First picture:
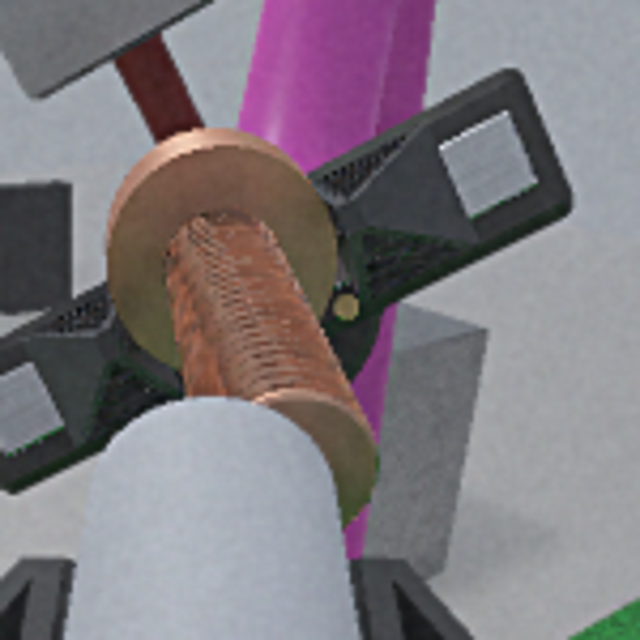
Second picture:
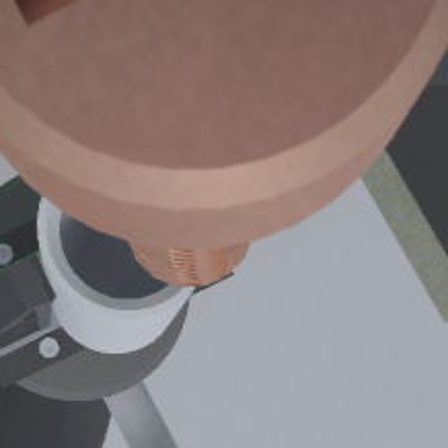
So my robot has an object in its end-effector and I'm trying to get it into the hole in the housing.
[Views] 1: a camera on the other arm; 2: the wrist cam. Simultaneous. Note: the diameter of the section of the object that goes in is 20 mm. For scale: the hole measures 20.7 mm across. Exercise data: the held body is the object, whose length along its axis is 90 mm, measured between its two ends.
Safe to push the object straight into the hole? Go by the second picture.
Not yet. Tilt the object's rear end 6° to the right, pivoting on its tip. Shift the object 0.0096 m to the left and 0.0007 m toward the bottom of the picture. Then slide it straight in.
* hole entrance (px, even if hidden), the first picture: [212, 509]
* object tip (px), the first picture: [293, 475]
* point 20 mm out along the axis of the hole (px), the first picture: [212, 424]
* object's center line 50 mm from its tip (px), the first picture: [240, 319]
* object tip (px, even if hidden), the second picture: [189, 224]
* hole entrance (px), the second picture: [126, 228]
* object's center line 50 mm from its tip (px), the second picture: [190, 111]
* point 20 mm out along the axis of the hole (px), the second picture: [134, 195]
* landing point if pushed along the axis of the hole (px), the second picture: [188, 225]
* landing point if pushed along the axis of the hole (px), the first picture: [294, 481]
